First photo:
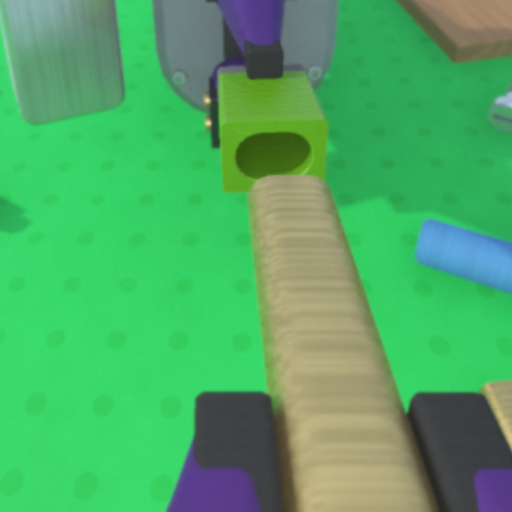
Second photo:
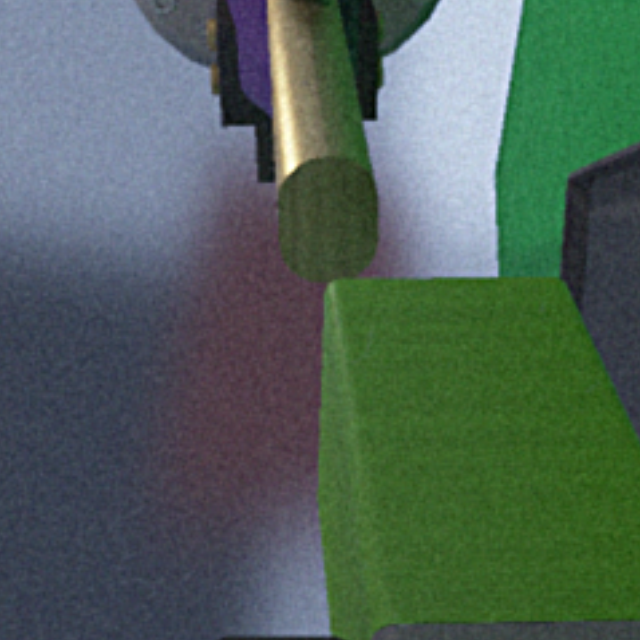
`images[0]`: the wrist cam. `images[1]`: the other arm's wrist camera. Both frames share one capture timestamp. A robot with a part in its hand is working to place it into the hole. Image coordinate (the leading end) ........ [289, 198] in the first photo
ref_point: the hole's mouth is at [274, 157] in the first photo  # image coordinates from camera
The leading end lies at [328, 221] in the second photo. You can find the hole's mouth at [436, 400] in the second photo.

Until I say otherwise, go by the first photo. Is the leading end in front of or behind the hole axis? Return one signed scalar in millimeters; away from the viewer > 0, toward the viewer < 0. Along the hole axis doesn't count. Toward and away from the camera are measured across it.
-5.4
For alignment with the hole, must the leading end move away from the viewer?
Yes
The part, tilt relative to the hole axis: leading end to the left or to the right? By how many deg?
Right, 1°
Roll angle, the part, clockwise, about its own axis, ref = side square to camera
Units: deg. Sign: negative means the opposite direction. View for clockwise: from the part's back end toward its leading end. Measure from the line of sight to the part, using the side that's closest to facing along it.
14
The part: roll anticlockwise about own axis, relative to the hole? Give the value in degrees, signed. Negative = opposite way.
-3
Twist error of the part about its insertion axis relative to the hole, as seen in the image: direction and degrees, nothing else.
clockwise 3°
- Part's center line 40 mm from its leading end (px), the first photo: [350, 478]
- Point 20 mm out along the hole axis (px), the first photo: [288, 224]
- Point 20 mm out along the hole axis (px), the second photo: [393, 228]
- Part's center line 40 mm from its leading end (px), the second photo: [304, 29]
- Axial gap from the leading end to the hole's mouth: 20.9 mm
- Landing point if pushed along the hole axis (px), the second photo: [354, 399]
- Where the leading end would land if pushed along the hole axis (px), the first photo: [273, 132]
